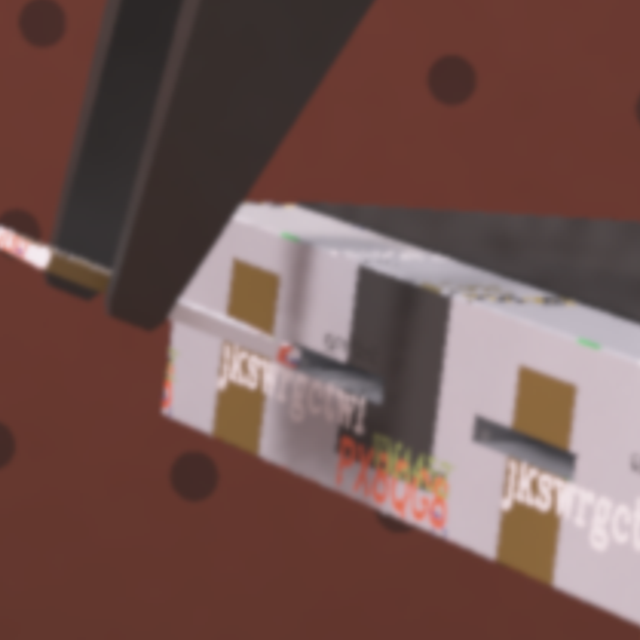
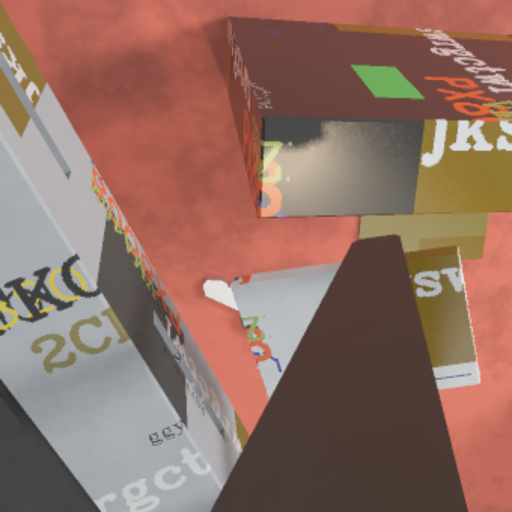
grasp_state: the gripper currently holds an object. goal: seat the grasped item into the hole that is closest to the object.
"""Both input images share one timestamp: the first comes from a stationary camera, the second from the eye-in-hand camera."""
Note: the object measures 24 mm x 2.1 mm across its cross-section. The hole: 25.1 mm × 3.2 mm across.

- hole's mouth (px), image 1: (337, 373)
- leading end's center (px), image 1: (268, 345)
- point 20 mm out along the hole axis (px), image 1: (180, 367)
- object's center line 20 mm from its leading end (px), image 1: (114, 284)
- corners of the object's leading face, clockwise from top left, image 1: (241, 323), (303, 351), (295, 368), (234, 339)
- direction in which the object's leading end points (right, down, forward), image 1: [0.81, 0.39, 0.44]
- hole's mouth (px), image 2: (191, 378)
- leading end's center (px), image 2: (253, 347)
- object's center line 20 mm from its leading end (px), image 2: (388, 328)
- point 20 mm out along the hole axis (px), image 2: (317, 322)
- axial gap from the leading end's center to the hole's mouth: 10.6 mm
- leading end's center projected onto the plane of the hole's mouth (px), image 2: (183, 379)
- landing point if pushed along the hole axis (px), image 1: (351, 349)
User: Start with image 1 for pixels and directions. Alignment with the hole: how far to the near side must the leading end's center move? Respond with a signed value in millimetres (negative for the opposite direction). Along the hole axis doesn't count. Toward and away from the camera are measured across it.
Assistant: -3.4
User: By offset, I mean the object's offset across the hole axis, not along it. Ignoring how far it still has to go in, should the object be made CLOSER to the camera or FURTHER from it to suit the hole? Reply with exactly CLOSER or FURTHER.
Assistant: FURTHER
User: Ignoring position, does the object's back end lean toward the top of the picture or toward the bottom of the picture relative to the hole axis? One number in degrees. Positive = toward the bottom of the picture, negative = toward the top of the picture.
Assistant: -18
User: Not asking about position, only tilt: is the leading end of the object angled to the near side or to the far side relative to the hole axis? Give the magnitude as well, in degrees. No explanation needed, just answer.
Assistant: near side, 5°
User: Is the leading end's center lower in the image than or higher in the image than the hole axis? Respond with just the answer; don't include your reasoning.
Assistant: higher
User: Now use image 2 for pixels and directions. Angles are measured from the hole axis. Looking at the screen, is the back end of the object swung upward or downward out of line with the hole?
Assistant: downward
